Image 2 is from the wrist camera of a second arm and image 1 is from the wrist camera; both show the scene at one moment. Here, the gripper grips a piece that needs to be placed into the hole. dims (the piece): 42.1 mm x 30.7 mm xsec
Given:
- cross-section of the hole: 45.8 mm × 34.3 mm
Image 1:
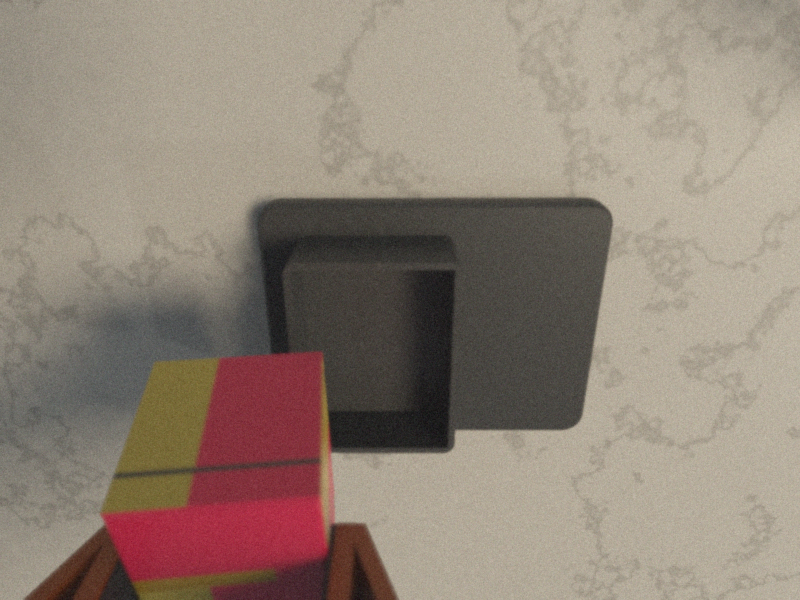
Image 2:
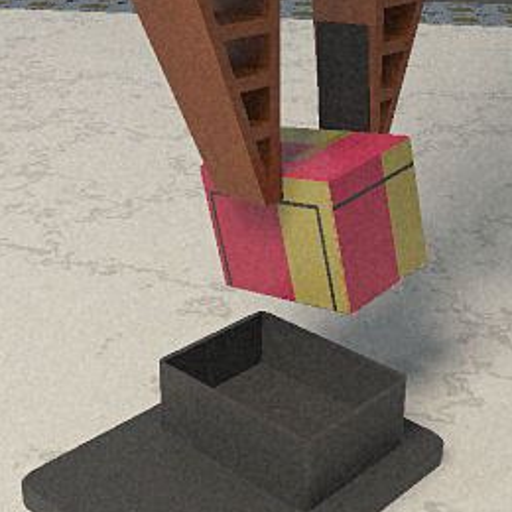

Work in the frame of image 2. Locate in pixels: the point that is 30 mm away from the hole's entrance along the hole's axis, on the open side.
(284, 255)
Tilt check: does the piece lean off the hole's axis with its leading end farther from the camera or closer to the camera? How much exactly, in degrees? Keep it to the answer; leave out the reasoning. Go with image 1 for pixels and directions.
8.2 degrees closer
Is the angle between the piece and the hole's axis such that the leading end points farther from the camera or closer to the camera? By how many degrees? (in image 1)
8.2 degrees closer
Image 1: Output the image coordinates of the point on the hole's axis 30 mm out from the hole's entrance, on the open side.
(367, 453)
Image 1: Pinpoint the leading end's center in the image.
(254, 431)
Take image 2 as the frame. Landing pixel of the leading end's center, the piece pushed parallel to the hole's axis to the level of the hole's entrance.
(323, 322)
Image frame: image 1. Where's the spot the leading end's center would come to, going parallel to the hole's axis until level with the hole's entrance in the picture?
(268, 395)
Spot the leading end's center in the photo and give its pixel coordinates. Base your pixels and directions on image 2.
(325, 275)
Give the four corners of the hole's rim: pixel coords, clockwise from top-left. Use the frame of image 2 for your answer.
(163, 361), (262, 313), (402, 377), (306, 439)
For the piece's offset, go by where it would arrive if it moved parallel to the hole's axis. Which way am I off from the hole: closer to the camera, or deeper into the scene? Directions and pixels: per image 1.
Deeper into the scene.
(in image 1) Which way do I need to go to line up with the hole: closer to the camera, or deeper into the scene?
Closer to the camera.
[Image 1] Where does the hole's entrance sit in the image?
(374, 365)
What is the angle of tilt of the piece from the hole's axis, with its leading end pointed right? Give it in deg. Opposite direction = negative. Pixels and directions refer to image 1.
-8.4
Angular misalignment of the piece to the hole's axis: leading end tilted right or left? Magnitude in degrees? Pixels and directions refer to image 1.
8.4 degrees left
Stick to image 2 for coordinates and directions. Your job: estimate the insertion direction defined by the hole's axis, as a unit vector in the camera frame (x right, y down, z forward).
[-0.03, 0.91, 0.40]
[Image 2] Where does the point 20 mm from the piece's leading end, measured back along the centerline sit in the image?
(312, 203)
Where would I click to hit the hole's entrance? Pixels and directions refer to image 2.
(281, 369)
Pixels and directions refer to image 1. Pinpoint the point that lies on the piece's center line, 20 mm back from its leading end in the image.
(244, 515)
